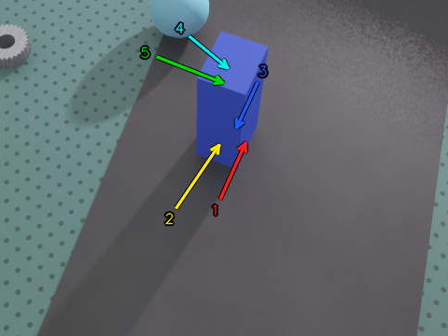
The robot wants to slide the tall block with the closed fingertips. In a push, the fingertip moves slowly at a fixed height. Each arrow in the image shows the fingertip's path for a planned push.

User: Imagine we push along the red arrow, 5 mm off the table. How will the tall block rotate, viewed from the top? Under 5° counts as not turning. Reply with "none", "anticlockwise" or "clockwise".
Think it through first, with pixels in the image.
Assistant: The push goes from (220, 198) to (245, 143).
In the image, it goes mostly up.
The center of mass is at (229, 103). Projected to the push's height, it's at (227, 135).
The push's line passes right of the center of mass.
Pushing up, right of the center of mass, turns it counterclockwise.
Answer: anticlockwise
